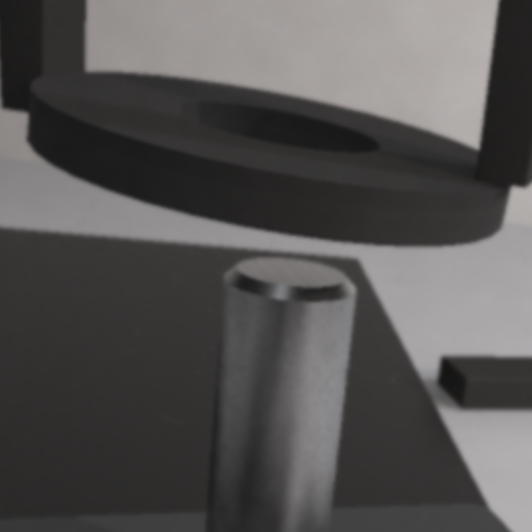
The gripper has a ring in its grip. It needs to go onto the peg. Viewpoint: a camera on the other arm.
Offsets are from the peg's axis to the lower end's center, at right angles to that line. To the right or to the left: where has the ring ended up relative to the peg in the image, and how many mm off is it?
To the left, 3.3 mm
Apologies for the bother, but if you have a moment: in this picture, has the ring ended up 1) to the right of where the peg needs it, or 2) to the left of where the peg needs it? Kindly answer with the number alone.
2
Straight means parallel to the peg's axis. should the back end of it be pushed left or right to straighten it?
left
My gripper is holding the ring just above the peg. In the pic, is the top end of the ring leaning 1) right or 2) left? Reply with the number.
1
